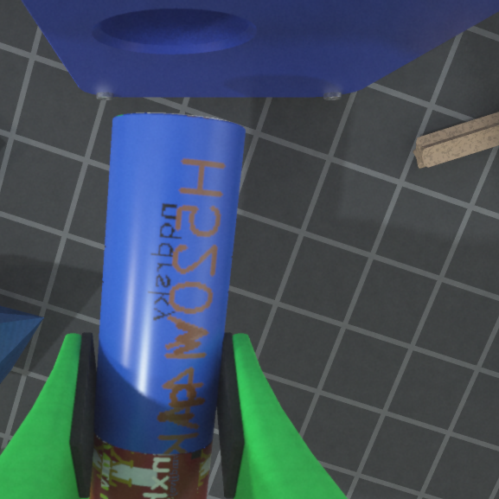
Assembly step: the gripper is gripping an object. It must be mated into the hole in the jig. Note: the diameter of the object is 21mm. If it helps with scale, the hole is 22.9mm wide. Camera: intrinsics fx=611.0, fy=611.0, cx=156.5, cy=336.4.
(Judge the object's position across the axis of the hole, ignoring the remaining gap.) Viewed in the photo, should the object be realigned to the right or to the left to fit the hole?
Left

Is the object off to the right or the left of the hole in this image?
The right

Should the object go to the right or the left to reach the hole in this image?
The left

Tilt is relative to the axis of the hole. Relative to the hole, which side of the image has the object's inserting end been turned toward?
Right

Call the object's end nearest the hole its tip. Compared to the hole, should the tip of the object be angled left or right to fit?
Left.

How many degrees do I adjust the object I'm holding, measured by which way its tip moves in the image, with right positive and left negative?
-5°
